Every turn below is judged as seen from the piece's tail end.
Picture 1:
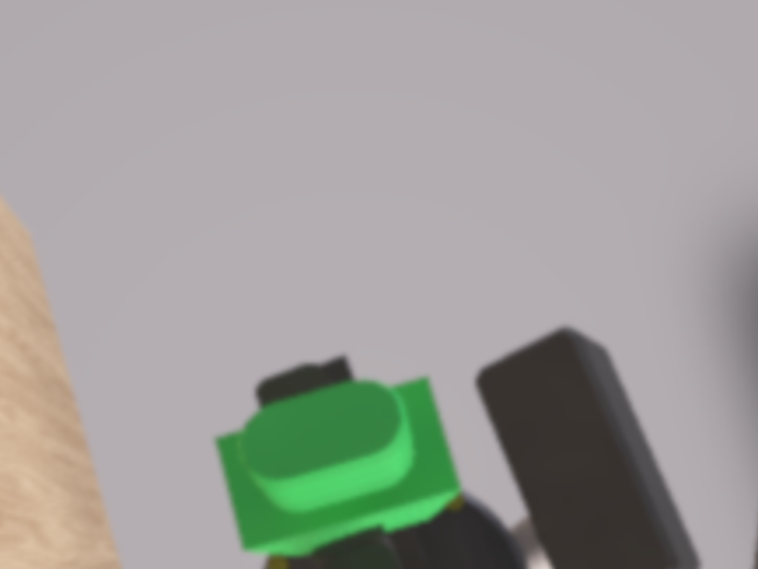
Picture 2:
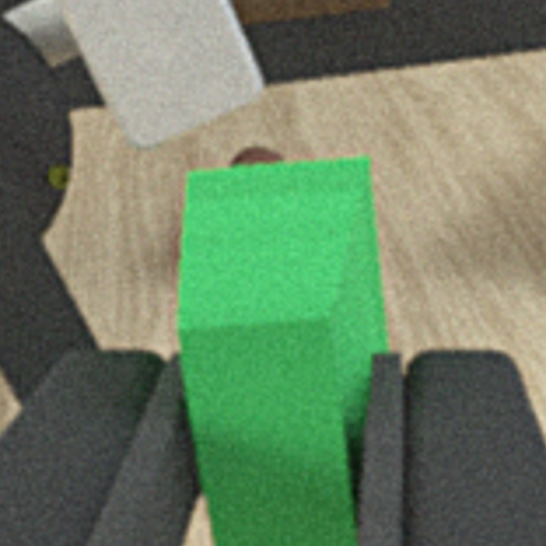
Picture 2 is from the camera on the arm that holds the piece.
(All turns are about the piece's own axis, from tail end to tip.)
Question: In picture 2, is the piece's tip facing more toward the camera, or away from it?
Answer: away

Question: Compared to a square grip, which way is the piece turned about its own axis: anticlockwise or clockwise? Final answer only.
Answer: anticlockwise

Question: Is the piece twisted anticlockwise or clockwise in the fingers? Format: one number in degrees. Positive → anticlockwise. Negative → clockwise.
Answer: +5
